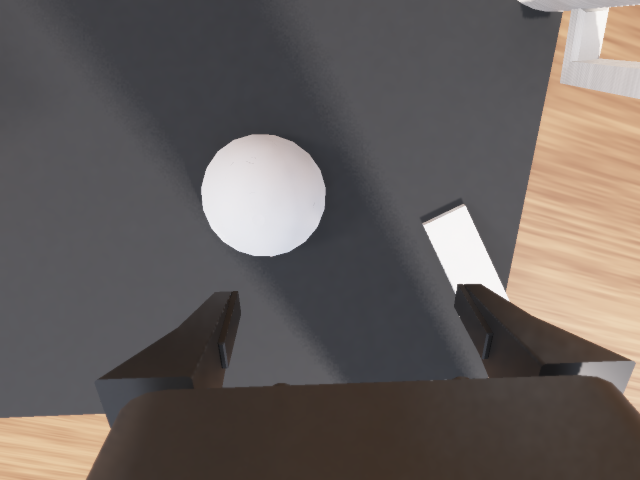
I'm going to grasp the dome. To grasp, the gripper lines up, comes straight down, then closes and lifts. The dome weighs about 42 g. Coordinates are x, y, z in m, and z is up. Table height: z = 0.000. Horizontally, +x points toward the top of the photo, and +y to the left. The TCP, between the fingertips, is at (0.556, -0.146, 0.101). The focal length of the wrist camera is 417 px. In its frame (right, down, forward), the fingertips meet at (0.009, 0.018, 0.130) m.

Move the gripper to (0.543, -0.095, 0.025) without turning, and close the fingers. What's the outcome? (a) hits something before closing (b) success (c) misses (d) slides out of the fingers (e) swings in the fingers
a

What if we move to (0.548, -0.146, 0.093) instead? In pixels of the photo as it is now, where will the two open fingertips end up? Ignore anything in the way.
(245, 308) and (443, 301)

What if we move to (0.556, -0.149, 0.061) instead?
(264, 243) and (432, 238)
